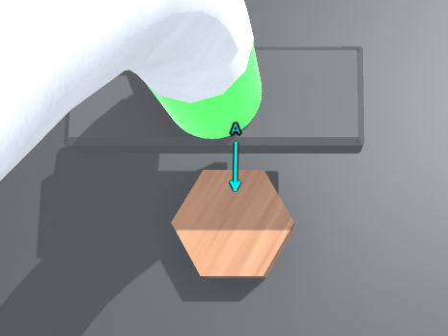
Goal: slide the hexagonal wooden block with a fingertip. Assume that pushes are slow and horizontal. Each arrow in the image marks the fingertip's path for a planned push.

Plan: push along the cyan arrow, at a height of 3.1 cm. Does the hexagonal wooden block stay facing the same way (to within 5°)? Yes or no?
Yes
